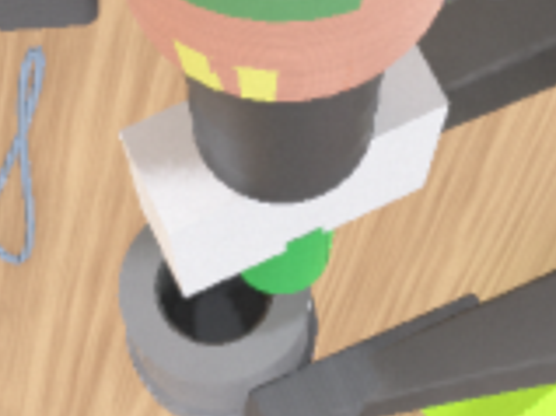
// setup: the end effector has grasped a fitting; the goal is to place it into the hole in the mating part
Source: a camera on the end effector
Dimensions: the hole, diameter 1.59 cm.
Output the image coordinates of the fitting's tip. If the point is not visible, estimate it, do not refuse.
(281, 248)
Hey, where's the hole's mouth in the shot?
(214, 287)
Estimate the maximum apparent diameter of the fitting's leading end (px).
94
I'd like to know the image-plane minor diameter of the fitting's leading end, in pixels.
89
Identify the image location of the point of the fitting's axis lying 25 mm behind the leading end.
(282, 182)
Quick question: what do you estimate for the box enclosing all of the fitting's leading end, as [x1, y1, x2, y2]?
[234, 203, 328, 293]
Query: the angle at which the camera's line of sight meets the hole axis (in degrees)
16.9
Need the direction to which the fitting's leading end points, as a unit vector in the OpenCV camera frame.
[0.06, 0.18, 0.98]
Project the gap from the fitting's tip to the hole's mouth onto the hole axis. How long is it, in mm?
3.4 mm
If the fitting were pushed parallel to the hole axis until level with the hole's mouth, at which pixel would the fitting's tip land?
(281, 255)
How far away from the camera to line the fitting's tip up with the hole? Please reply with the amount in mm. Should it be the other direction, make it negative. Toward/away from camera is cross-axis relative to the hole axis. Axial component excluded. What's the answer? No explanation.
-3.9
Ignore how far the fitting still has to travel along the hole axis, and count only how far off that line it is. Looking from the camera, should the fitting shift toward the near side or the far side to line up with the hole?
Near side
